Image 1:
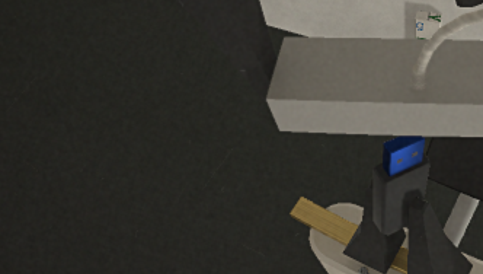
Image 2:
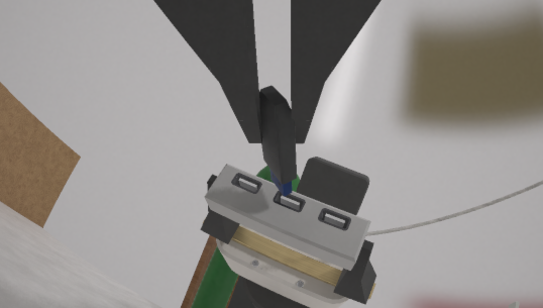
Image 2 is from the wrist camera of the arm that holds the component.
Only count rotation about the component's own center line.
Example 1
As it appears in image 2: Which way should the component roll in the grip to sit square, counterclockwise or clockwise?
Clockwise
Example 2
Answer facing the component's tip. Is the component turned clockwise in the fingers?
Yes
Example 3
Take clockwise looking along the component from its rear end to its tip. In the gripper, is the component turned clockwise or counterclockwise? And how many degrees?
Counterclockwise, 31°
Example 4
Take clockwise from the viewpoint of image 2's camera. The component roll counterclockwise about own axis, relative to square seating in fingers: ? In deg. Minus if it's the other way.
+31
